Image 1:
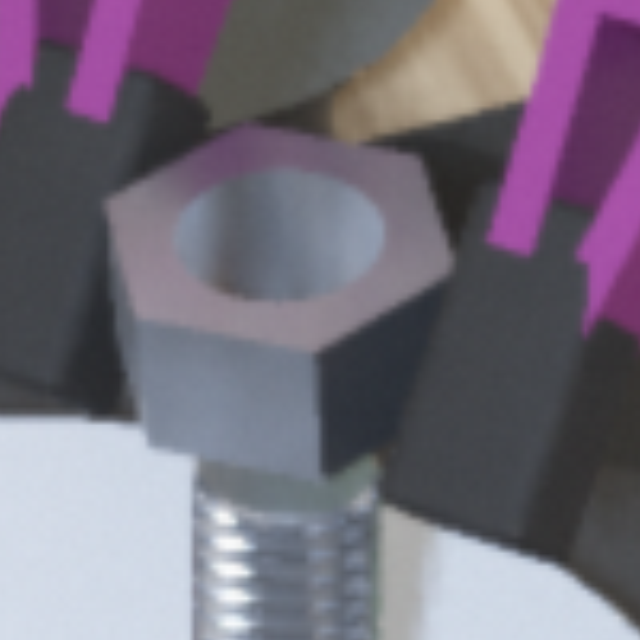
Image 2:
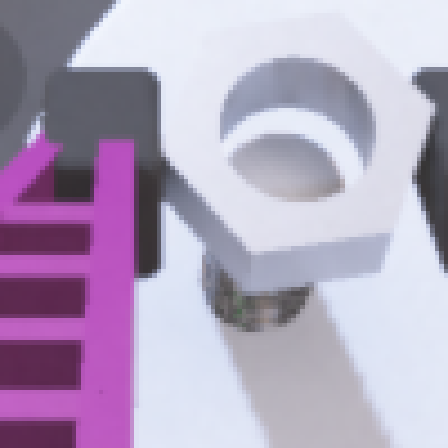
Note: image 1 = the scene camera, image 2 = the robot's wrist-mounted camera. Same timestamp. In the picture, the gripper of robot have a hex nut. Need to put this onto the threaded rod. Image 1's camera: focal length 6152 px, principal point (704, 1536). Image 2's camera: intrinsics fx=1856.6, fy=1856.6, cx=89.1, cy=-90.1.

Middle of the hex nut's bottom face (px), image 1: (287, 370)
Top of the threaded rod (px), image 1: (287, 466)
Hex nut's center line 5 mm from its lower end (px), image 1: (282, 291)
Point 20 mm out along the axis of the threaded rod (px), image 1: (291, 119)
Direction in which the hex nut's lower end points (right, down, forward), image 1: [0.00, 0.64, 0.77]
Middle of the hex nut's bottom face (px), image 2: (289, 176)
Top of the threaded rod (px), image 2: (281, 194)
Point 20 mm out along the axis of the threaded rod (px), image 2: (306, 119)
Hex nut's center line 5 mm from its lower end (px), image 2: (294, 148)
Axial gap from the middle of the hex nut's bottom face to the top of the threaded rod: 5.7 mm
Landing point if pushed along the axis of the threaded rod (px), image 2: (282, 195)
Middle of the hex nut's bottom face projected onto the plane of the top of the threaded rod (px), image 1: (286, 465)
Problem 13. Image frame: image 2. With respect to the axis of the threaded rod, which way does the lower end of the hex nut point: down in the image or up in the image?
Down
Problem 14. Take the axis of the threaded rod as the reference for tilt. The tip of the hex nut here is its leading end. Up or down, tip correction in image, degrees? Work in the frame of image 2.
Up 8°
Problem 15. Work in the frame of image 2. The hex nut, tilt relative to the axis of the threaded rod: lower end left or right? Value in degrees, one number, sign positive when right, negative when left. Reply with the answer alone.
+1
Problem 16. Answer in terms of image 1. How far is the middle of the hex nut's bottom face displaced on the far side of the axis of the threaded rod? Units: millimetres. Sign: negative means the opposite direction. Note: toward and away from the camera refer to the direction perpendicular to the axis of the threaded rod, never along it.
+0.1
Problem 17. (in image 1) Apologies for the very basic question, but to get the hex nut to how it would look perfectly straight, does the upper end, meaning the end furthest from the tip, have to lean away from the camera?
Yes
